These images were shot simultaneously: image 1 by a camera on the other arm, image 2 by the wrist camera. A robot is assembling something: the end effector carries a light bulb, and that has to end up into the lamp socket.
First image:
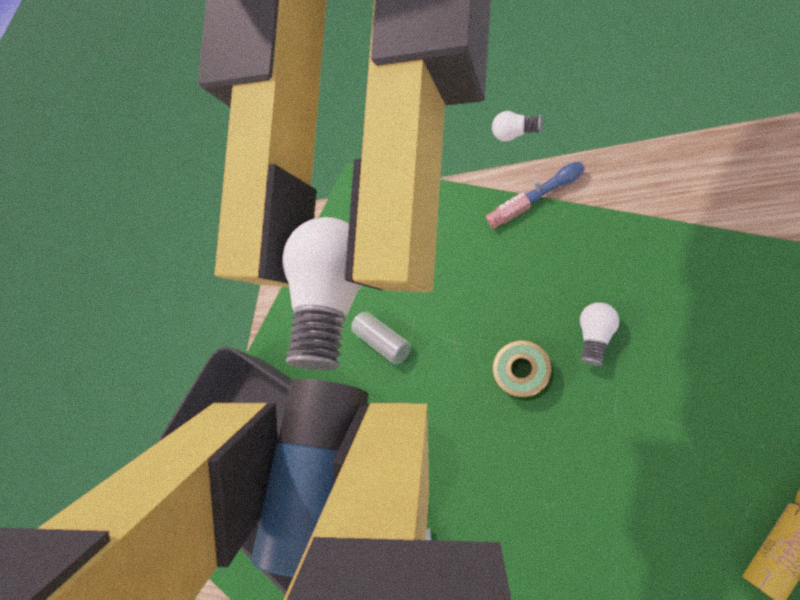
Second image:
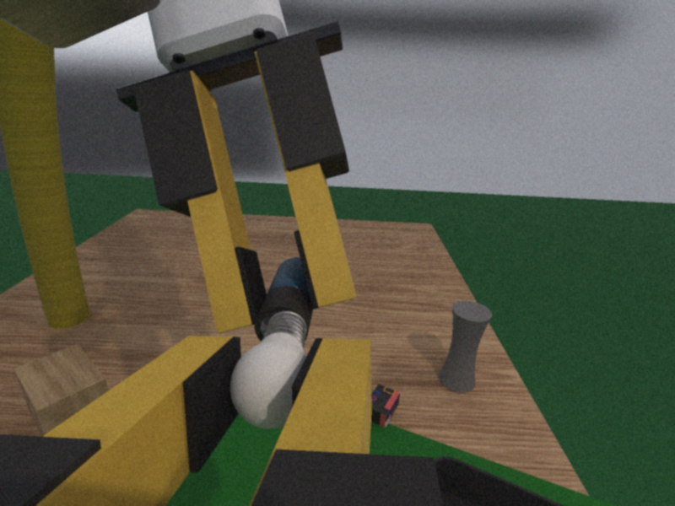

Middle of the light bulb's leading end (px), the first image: [312, 365]
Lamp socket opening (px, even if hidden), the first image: [330, 388]
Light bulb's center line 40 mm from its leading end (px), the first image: [332, 225]
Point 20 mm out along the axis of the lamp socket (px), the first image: [344, 315]
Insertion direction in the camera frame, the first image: [-0.14, 0.92, -0.36]
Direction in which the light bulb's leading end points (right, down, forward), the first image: [-0.08, 0.94, -0.33]
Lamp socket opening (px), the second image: [281, 329]
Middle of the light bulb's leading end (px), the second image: [287, 327]
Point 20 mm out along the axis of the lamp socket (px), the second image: [268, 367]
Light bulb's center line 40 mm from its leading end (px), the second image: [265, 412]
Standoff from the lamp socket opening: 0.5 cm
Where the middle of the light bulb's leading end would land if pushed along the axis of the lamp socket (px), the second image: [290, 319]
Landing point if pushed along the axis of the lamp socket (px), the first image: [308, 383]
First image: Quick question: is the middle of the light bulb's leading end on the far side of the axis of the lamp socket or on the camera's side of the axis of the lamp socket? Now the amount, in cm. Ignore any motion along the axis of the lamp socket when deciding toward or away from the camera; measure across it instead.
Camera's side, 0.2 cm
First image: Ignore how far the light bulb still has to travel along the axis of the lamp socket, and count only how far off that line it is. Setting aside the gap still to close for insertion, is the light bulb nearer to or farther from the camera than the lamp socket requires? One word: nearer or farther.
nearer
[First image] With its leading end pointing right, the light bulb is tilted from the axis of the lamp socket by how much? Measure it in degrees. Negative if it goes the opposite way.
4
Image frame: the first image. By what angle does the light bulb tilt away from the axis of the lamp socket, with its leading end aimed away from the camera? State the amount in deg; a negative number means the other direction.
1
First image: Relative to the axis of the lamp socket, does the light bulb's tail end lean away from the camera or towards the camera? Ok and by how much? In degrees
Towards, 1°
